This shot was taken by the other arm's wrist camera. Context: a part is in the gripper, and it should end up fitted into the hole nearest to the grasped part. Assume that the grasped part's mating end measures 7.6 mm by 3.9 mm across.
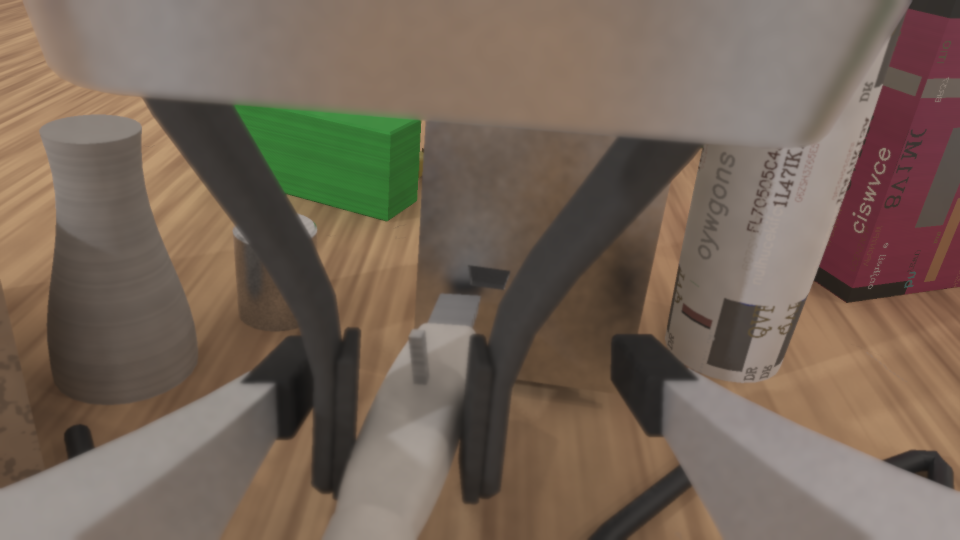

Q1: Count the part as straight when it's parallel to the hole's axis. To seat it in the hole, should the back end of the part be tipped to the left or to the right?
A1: right
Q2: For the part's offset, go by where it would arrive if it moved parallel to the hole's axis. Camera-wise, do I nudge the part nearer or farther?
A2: nearer
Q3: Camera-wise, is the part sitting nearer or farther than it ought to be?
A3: farther
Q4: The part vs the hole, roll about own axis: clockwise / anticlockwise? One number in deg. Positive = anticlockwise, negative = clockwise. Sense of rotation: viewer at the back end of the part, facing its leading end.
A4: 7
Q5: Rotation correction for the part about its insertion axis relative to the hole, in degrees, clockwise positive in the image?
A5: +7
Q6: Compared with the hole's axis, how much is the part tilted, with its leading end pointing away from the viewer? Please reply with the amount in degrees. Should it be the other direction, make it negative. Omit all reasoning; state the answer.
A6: -3
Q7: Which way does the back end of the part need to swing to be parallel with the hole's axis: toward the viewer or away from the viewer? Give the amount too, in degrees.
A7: 3 deg toward
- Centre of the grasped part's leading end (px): (461,303)
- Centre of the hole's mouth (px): (488,277)
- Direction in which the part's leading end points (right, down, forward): [0.18, -0.49, 0.85]
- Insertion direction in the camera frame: [0.13, -0.45, 0.88]
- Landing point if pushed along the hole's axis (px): (463,295)
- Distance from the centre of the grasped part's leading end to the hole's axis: 6.2 mm
